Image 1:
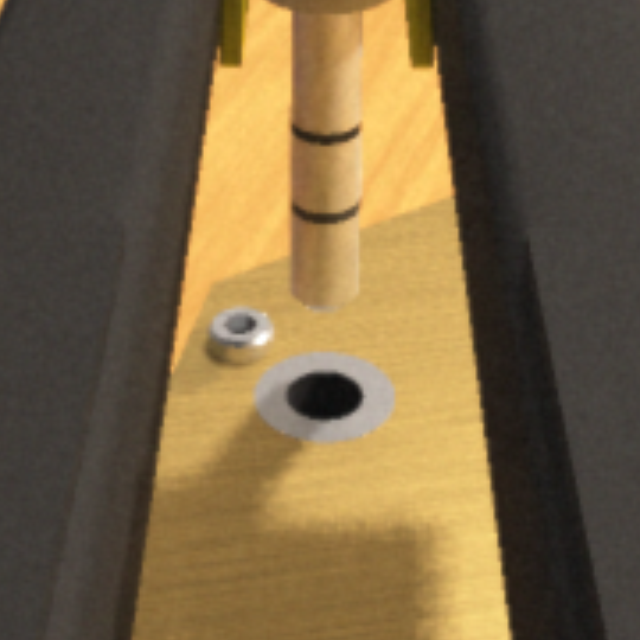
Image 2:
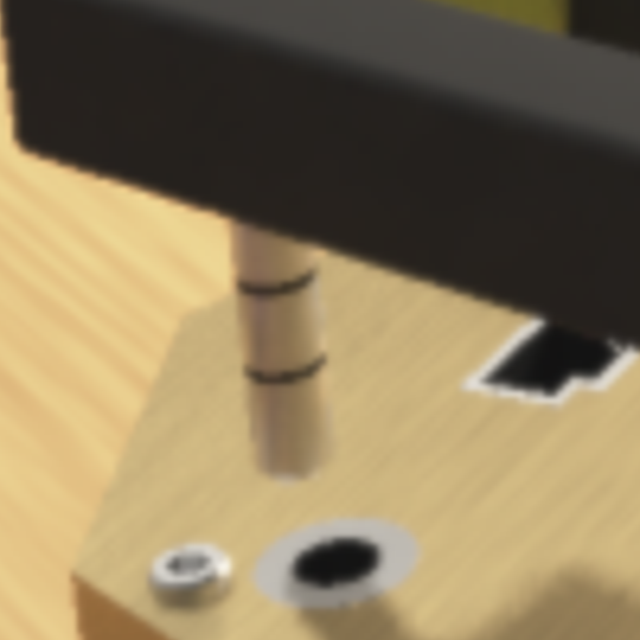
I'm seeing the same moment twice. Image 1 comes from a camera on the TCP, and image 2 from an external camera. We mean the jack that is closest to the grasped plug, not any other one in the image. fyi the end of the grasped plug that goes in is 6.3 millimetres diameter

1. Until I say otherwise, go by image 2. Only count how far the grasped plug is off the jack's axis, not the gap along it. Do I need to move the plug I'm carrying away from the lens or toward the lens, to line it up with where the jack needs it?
I need to move it toward the lens.

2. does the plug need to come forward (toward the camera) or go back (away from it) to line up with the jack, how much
forward, 2.4 mm

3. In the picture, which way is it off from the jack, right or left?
left
